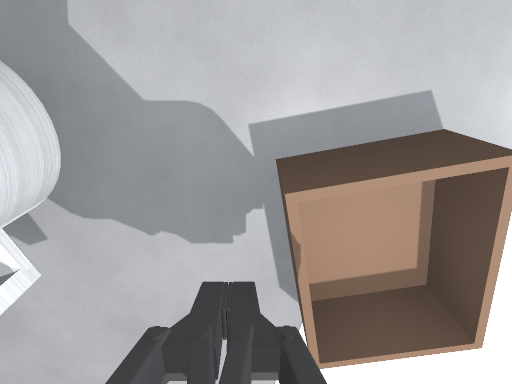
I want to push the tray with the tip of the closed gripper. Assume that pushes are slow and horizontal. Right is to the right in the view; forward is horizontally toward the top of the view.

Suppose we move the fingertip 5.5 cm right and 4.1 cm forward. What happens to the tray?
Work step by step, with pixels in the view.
The push goes from (229, 296) to (371, 214).
In the view, it goes mostly right.
The center of mass is at (372, 246). Projected to the push's height, it's at (391, 272).
The push's line passes above the center of mass.
Pushing right, above the center of mass, turns it clockwise.
Answer: It slides, and turns clockwise by about 35° (seen from above).
